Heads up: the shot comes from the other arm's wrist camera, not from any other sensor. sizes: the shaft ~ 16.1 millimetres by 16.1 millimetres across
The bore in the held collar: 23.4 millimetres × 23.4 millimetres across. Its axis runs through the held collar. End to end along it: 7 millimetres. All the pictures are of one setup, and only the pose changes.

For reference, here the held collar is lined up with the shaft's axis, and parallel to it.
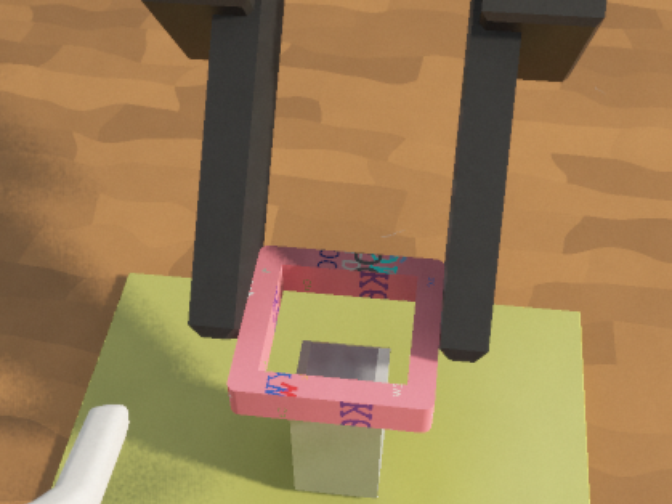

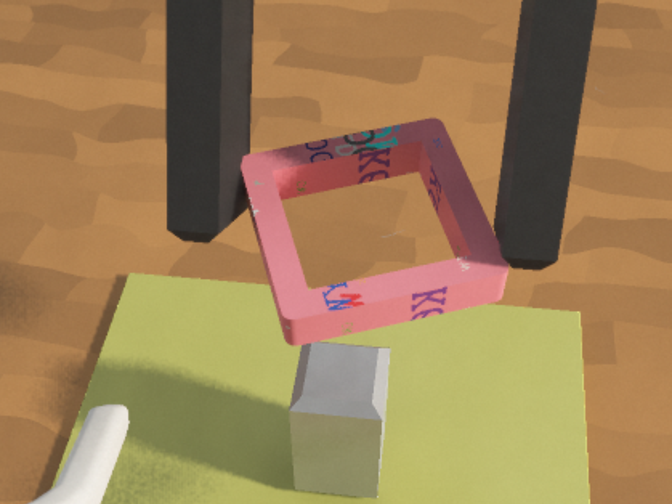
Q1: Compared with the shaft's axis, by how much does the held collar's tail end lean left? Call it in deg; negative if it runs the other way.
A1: +1
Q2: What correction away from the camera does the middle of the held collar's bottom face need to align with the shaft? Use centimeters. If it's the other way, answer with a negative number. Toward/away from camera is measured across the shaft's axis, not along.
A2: -0.2
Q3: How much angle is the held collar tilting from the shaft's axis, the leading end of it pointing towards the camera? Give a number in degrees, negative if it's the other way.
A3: -5
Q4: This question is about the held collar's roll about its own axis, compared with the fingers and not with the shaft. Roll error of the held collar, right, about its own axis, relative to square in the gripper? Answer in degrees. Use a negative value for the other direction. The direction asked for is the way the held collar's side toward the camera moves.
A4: +21
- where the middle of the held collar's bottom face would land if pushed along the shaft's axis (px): (363, 361)

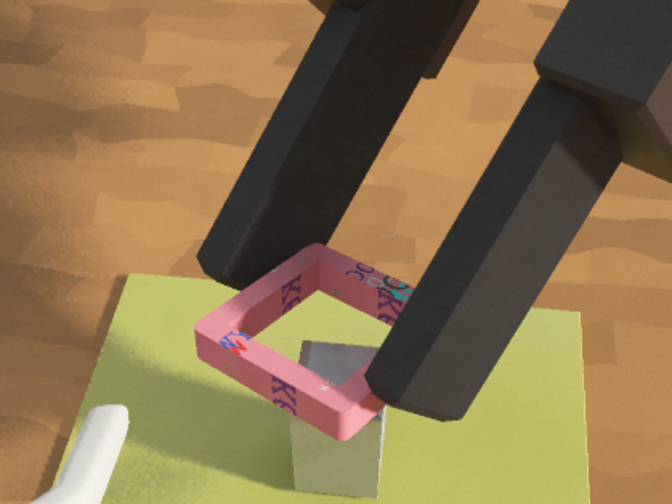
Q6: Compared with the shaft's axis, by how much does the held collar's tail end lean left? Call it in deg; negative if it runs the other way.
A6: -1
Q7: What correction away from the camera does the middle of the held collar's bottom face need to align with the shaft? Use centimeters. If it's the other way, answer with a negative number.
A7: -0.1
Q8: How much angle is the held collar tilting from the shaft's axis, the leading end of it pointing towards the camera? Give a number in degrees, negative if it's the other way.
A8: +10
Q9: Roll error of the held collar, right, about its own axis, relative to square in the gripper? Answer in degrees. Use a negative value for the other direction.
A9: +9
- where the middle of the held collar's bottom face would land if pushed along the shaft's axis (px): (327, 369)

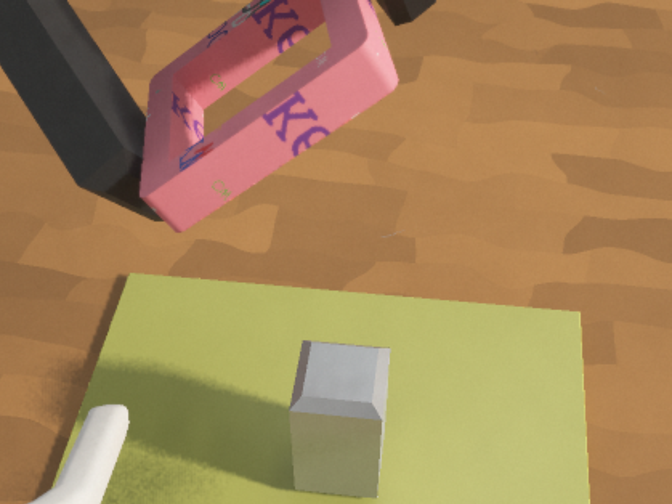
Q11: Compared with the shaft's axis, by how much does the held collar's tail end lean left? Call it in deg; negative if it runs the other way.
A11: +33
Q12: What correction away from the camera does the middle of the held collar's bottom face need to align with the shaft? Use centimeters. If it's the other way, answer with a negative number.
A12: -0.1
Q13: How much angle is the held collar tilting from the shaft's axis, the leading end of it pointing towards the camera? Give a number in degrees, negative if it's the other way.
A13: +6
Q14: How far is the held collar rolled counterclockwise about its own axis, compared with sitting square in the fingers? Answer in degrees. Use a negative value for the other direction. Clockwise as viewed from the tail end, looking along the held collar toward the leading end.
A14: -10
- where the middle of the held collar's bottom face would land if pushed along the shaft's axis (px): (292, 366)

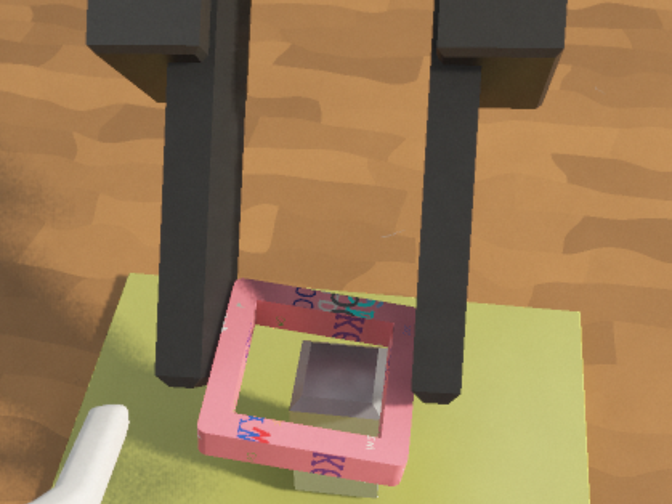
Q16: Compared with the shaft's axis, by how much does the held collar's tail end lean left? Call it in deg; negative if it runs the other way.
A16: -7
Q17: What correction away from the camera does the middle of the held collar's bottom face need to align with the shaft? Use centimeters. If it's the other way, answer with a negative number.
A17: +0.7
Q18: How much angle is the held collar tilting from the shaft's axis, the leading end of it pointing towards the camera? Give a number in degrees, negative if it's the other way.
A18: -1
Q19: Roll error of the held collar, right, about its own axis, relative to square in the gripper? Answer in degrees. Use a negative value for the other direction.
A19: 0
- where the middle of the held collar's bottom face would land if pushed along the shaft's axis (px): (312, 405)

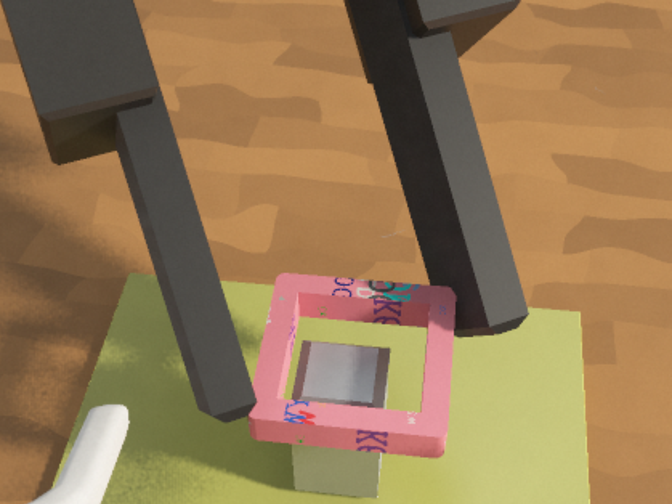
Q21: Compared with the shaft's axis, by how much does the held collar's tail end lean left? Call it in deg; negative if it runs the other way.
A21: 0
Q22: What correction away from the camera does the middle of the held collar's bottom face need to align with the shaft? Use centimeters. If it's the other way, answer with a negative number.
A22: 0.0
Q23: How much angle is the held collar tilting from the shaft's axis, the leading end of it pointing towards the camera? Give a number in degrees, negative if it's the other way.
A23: -1
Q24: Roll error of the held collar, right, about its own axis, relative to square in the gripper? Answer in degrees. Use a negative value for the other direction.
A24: -29
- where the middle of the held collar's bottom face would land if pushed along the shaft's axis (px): (355, 373)

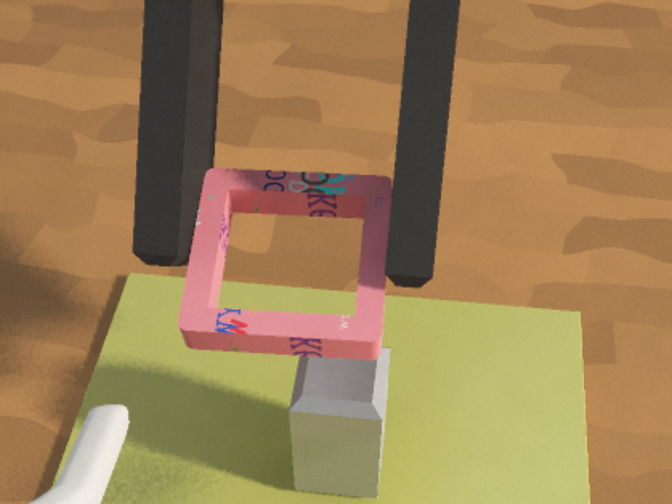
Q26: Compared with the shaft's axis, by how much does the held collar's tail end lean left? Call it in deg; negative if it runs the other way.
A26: +2
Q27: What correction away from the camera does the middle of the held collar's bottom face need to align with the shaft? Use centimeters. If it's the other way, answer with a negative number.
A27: -1.1
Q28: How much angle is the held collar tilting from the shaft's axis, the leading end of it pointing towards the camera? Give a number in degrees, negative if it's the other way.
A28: -11
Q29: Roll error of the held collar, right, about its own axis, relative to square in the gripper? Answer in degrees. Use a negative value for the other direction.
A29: +2
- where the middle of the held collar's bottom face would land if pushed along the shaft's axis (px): (294, 325)
